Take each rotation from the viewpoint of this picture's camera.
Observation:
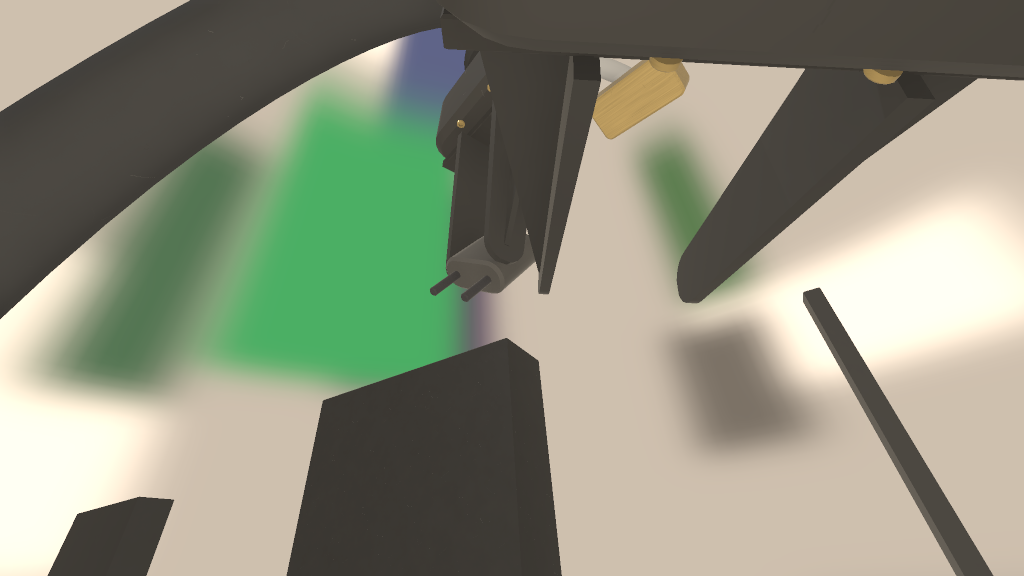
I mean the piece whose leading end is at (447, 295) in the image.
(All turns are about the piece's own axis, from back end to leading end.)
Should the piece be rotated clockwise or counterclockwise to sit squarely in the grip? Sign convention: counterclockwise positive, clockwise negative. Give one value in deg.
31
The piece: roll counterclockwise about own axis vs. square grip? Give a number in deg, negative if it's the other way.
-31
